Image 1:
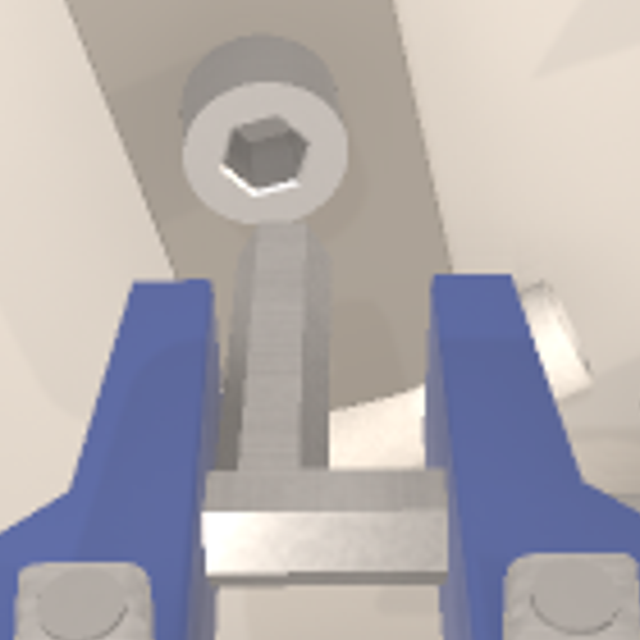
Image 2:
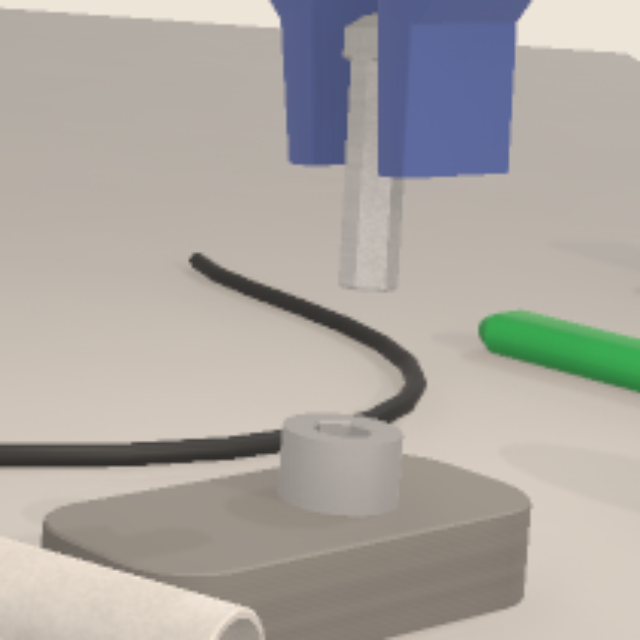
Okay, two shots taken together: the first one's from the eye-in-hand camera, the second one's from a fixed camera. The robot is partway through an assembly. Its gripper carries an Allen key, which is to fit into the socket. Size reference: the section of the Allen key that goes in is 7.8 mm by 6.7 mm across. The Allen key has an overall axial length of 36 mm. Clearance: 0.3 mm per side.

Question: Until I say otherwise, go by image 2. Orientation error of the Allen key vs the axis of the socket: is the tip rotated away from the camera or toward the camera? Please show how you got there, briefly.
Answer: If it were straight, the Allen key would be seen about 79° from end-on
It's seen about 86° from end-on
Its tail end leans 86 - 79 = 7° away from the camera, so its tip points toward the camera
So: Toward
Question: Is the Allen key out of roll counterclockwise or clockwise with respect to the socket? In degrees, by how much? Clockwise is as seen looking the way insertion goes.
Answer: Clockwise, 13°
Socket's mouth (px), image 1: (266, 156)
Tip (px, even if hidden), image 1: (284, 253)
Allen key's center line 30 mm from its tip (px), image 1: (270, 502)
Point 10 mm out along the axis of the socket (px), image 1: (273, 215)
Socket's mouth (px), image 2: (342, 428)
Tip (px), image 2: (367, 289)
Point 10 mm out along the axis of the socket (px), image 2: (348, 353)
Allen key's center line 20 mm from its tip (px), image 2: (376, 137)
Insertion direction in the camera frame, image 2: [-0.06, 0.99, 0.08]
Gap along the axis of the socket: 18.6 mm
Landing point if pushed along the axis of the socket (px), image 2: (357, 428)
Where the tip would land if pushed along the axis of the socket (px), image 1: (269, 138)
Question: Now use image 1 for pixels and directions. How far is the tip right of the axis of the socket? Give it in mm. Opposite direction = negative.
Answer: +0.5
